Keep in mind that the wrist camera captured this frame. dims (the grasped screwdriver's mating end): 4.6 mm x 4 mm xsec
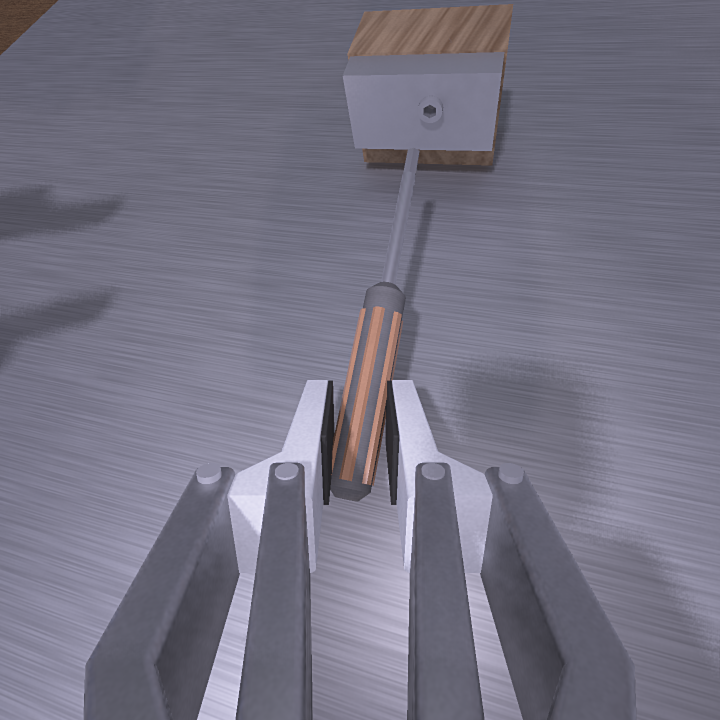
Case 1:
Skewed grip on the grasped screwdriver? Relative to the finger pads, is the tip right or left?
right
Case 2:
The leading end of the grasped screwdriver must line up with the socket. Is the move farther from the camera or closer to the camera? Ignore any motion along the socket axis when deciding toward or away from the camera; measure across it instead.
farther
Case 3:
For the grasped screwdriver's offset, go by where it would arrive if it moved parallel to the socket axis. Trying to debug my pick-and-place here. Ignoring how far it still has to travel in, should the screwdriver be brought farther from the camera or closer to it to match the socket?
Farther
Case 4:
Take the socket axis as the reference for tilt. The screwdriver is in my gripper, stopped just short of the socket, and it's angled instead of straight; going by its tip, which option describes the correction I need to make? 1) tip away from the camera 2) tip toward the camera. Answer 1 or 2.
1
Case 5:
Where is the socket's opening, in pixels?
(429, 111)
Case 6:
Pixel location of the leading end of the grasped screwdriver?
(413, 151)
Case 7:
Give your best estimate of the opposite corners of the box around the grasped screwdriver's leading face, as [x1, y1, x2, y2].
[407, 147, 419, 156]
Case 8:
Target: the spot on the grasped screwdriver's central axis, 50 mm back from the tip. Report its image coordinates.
(388, 282)
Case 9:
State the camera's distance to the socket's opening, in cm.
19.6 cm
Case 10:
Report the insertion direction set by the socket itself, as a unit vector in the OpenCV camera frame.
[0.22, -0.87, 0.45]
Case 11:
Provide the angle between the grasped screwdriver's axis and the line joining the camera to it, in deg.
50°
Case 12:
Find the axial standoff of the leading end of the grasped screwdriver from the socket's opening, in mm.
26.8 mm
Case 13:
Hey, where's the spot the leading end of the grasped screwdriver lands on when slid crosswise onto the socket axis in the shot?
(418, 159)
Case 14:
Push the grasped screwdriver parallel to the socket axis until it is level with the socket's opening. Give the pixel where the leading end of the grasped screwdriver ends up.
(425, 103)
